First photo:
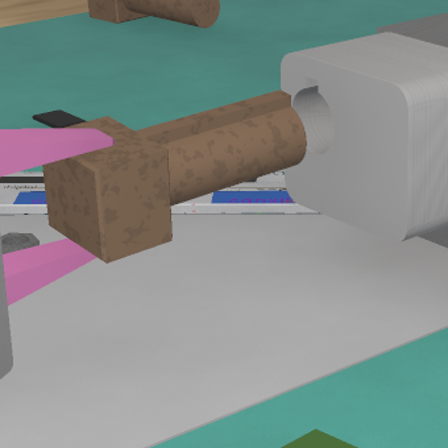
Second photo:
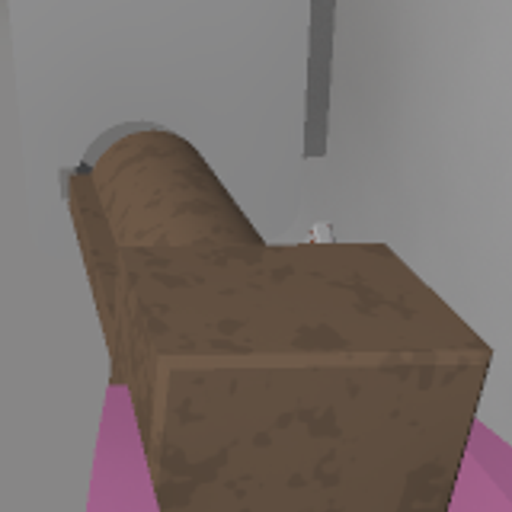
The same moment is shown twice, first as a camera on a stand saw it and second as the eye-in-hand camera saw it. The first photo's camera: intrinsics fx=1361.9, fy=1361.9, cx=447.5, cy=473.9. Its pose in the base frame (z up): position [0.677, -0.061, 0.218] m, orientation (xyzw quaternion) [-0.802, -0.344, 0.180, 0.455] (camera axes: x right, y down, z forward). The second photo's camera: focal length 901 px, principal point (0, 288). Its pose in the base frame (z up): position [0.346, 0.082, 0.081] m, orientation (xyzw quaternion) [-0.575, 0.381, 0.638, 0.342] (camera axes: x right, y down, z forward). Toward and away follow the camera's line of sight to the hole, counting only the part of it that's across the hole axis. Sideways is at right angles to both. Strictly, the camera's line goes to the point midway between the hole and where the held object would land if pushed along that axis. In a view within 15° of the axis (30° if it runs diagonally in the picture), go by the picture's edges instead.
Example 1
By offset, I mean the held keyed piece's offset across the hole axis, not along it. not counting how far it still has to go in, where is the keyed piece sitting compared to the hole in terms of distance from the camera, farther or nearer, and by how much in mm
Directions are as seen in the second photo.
nearer, 3.0 mm
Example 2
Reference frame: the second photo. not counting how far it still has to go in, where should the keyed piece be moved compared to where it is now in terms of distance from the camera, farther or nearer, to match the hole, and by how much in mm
farther, 3.0 mm
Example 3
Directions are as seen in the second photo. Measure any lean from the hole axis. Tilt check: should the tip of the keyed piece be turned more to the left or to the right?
right
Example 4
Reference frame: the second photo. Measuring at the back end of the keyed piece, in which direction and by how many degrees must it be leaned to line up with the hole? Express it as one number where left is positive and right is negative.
+2°
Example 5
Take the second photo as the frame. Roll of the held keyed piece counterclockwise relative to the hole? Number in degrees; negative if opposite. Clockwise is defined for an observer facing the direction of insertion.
-6
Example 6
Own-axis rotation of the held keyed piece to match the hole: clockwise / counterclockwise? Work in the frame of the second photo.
counterclockwise
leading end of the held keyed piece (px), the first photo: (285, 133)
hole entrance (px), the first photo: (312, 121)
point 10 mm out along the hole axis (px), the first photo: (292, 126)
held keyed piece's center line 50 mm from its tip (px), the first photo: (177, 167)
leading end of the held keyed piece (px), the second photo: (148, 189)
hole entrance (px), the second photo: (135, 176)
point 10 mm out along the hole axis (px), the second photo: (141, 193)
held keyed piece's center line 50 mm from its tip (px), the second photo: (207, 305)
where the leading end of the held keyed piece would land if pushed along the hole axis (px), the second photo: (137, 162)
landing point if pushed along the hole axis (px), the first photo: (318, 124)
